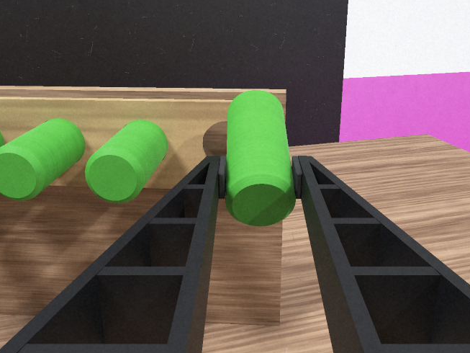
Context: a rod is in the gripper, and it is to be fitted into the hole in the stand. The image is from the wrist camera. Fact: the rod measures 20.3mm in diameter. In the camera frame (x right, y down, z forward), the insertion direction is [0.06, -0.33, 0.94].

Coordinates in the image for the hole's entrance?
(227, 145)

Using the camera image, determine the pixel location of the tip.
(255, 111)

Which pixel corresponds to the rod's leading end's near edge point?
(262, 92)

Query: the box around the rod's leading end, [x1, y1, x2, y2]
[232, 92, 277, 130]

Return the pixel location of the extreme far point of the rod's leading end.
(248, 129)

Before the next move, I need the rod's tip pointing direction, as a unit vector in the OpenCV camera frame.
[-0.02, -0.61, 0.79]

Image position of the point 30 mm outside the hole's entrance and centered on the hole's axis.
(218, 171)

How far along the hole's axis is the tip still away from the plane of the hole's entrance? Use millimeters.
13.5 mm

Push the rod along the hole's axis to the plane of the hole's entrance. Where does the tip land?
(256, 103)

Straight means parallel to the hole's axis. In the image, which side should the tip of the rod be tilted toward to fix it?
Right

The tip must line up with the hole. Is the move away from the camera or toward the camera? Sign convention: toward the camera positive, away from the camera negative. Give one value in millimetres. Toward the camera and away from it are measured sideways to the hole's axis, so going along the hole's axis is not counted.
-20.1

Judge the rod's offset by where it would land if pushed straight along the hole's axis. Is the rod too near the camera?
Yes

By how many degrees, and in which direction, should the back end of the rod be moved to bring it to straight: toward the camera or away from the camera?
17°, toward the camera
